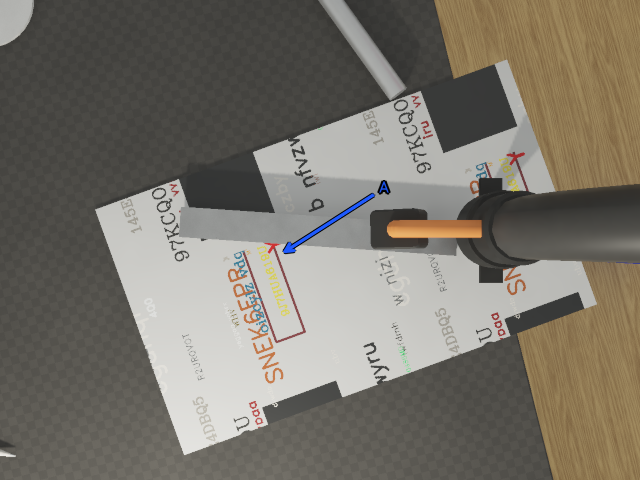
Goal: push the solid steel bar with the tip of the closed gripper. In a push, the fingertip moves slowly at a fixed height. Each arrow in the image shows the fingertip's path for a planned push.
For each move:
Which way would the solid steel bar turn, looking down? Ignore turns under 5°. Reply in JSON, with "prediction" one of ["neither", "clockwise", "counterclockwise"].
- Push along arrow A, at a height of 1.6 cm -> {"prediction": "neither"}
